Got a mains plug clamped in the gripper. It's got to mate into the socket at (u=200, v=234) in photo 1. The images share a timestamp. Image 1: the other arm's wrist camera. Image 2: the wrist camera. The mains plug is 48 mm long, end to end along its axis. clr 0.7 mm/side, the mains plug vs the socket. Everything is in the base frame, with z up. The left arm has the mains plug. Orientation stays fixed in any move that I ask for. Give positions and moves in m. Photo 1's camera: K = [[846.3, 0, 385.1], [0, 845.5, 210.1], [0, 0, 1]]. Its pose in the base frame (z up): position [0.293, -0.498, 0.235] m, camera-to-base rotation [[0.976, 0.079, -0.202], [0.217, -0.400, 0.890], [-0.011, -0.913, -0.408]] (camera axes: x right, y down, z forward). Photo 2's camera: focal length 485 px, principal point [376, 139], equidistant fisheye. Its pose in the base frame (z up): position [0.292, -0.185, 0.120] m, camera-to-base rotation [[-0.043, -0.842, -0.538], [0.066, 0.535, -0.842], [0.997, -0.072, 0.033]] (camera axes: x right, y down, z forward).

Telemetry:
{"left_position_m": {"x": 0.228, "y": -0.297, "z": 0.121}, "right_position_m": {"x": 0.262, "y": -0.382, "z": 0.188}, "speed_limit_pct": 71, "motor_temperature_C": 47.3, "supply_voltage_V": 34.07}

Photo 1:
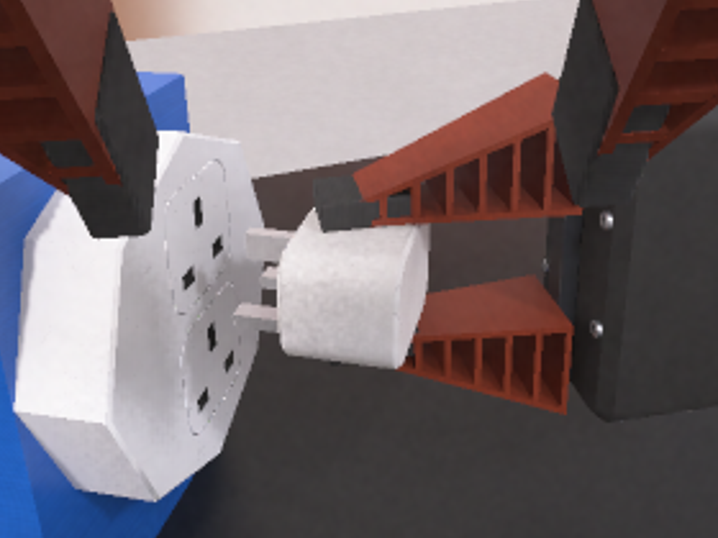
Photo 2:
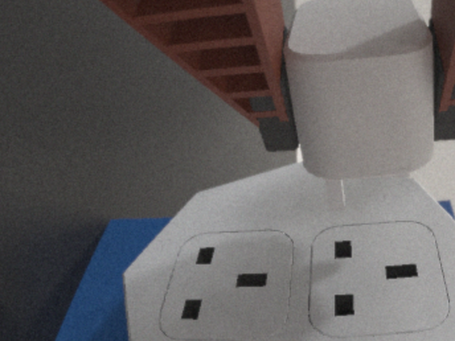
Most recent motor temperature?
47.3 C
